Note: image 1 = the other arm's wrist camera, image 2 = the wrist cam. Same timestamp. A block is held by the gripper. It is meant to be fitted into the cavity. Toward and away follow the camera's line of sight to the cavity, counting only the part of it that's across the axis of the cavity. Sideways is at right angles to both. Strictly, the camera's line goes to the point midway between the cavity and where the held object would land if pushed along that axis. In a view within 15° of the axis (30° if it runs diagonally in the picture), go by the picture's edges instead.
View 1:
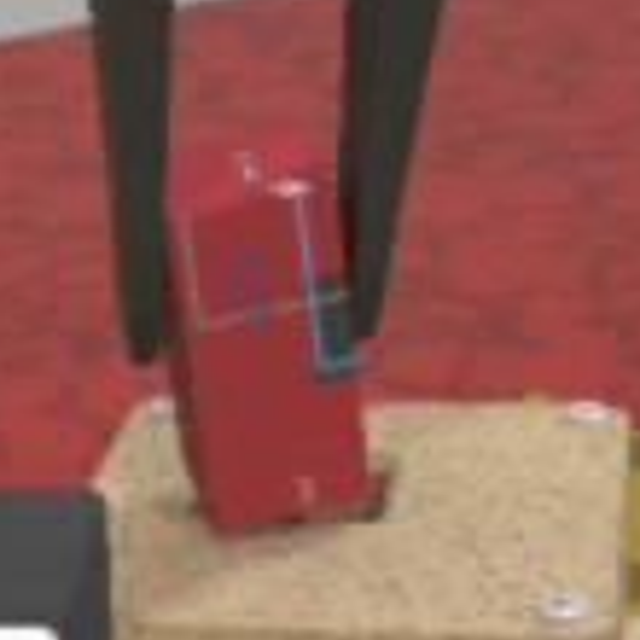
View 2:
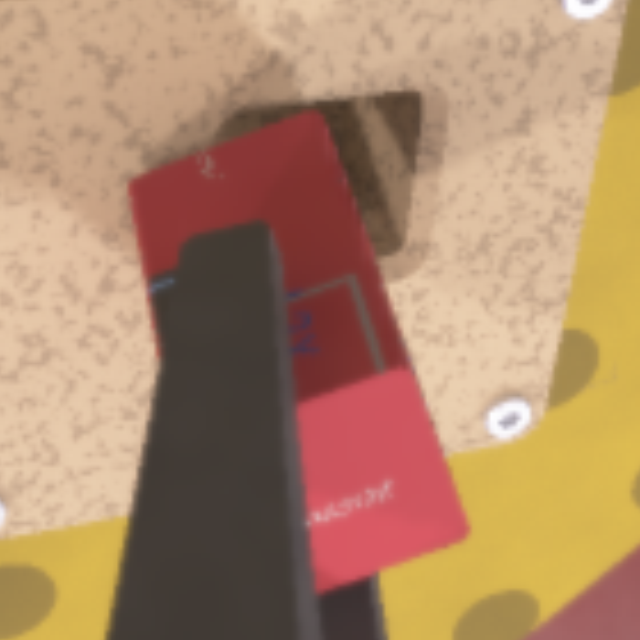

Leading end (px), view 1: (275, 477)
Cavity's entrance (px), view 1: (298, 484)
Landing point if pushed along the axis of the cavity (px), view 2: (240, 198)
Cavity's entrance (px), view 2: (327, 197)
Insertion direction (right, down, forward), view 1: [0.06, 0.92, 0.38]
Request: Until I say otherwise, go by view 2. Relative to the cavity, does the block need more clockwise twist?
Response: Yes.
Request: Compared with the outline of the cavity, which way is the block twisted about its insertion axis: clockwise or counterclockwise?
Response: It's twisted counterclockwise.
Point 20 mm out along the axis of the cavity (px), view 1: (294, 335)
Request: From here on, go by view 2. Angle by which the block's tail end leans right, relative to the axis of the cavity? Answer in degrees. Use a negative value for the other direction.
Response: -7
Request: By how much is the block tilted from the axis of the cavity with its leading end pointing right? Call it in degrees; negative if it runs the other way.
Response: 7
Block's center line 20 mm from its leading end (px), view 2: (286, 343)
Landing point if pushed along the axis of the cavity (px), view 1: (276, 512)
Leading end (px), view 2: (255, 225)
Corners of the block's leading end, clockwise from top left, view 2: (123, 180), (319, 106), (379, 267), (195, 335)
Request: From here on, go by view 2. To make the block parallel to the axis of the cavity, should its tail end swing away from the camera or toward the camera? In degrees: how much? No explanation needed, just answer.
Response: Away, 8 deg
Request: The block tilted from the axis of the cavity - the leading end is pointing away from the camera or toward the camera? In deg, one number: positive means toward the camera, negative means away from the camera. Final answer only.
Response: -8
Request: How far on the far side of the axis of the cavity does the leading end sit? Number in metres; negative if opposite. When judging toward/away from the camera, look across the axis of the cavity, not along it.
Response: -0.0056
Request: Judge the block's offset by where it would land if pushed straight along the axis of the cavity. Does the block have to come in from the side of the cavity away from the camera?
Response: No
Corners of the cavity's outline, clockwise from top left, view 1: (230, 453), (390, 456), (372, 518), (203, 514)
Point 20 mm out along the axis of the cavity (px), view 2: (397, 315)
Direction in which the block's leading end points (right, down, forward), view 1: [0.16, 0.84, 0.51]
